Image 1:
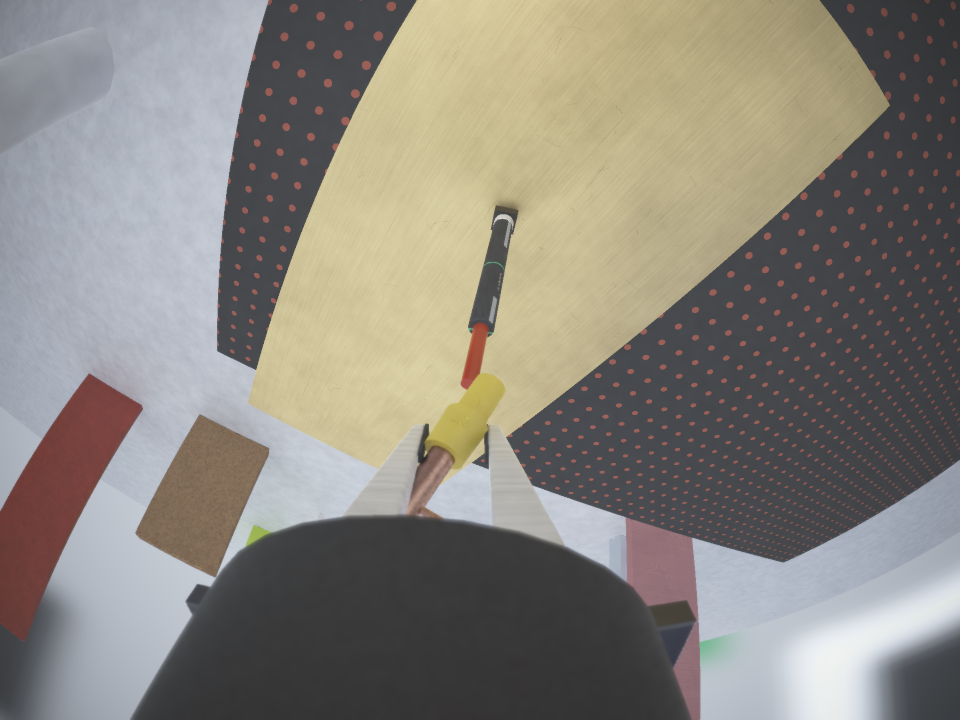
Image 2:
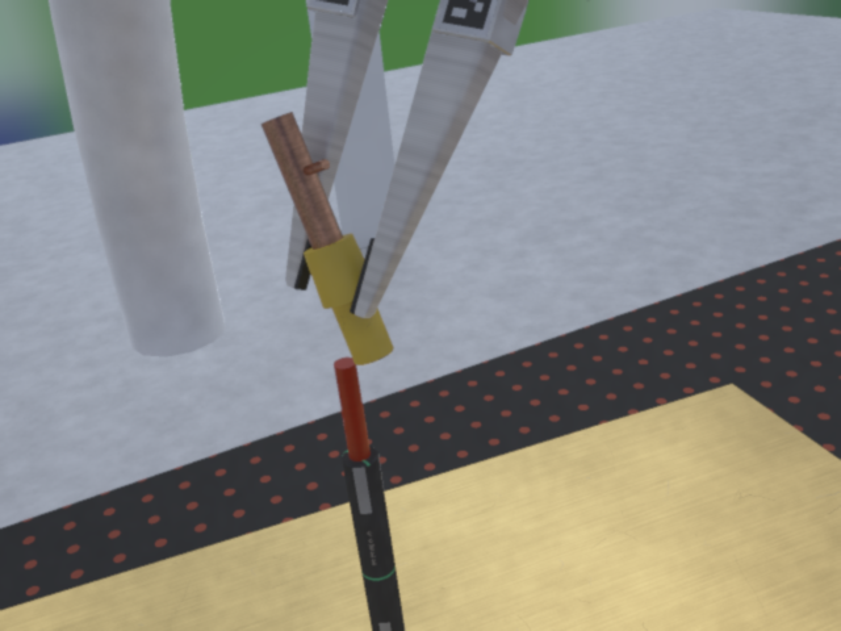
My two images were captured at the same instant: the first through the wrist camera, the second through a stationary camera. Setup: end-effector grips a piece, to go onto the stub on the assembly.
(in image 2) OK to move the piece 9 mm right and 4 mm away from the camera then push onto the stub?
Not yet. That move goes the wrong way. Tilt the piece's rear end 13° right and 14° toward the camera, pivoting on its leading end. Move the piece 9 mm left and 4 mm away from the camera. Then push it straight on.
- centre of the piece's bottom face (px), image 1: [491, 385]
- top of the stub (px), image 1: [469, 384]
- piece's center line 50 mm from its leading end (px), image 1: [417, 491]
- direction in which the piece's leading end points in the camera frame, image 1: [0.46, -0.62, 0.64]
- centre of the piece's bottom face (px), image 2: [374, 356]
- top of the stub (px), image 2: [344, 362]
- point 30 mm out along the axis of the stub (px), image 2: [329, 267]
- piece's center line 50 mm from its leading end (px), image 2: [306, 189]
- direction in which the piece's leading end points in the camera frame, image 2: [0.36, 0.91, 0.23]
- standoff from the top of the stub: 3 mm
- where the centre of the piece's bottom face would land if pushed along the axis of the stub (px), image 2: [375, 364]
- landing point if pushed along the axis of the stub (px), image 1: [491, 380]
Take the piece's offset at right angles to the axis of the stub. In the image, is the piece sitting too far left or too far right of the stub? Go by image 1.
Right
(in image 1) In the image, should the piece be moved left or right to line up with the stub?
Left
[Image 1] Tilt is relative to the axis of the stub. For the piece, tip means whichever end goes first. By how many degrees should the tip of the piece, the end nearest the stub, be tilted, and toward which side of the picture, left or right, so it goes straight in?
19° to the left
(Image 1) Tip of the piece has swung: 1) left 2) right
2
